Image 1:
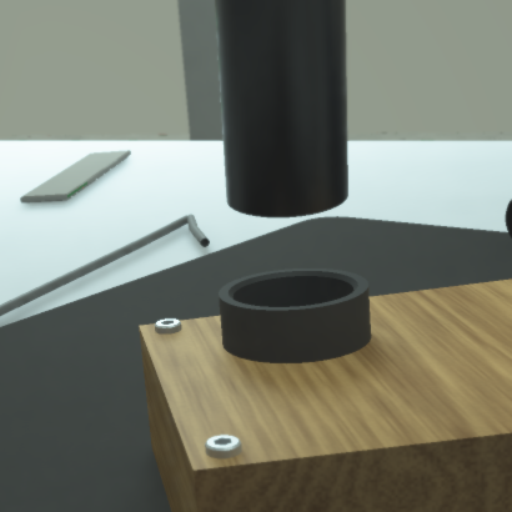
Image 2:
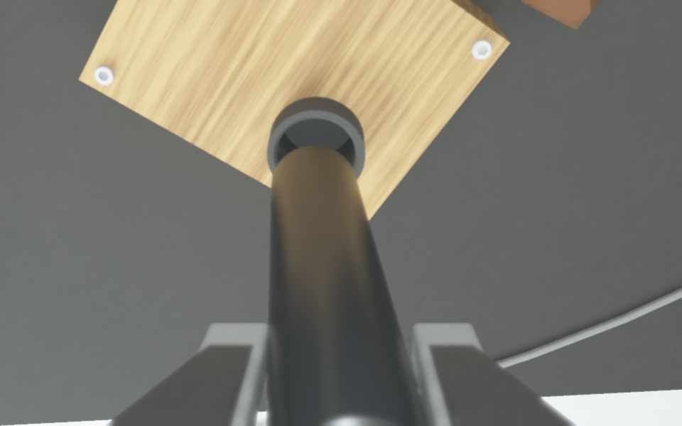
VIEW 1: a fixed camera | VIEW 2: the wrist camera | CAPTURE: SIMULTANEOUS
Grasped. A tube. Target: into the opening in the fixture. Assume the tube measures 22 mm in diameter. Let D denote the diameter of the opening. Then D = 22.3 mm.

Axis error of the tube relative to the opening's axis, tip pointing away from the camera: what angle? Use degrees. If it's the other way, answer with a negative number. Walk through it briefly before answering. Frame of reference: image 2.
If it were straight, the tube would be seen about 28° from end-on
It's seen about 21° from end-on
Its tail end leans 28 - 21 = 7° towards the camera, so its tip points away from the camera
Answer: 7
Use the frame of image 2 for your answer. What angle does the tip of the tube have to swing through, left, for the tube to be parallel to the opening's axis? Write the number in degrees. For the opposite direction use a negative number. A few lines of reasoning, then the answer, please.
Tip at (314, 186)
50 mm back along its center line: (326, 279)
If it were straight, that would be at (306, 305)
The difference has a component of 18.2 px right
At about 5.14 px/mm, that's 18.2 / 5.14 = 3.5 mm
Its tail end leans asin(3.5 / 50) = 4° that way, so its tip points left
Answer: -4
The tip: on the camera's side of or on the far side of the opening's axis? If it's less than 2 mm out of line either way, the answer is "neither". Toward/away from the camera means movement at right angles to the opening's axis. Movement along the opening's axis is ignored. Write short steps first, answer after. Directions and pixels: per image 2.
Image 2: tip at (314, 186), opening at (316, 156)
Image 1: tip at (286, 196), opening at (292, 288)
Let g be the gap along the axis, d the offset away from image 2's camera, and s the offset to the right in image 2
s ≈ -0.1 mm
In image 2 it looks 7.6 mm out along the axis: 0.43 g + 0.9 d = 7.6
In image 1 it looks 17.1 mm out along the axis: 0.96 g + 0.21 d - 0.19 s = 17.1
Solving: g = 17.8 mm, d = -0.1 mm
Answer: neither
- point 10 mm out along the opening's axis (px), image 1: (288, 237)
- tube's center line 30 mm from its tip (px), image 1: (280, 35)
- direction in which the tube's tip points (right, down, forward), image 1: [0.14, 0.91, 0.40]
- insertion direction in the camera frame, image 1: [0.14, 0.95, 0.26]
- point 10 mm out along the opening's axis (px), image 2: (315, 172)
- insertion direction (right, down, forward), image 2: [0.00, -0.50, 0.86]
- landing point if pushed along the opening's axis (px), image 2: (315, 156)
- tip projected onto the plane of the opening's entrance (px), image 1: (293, 288)
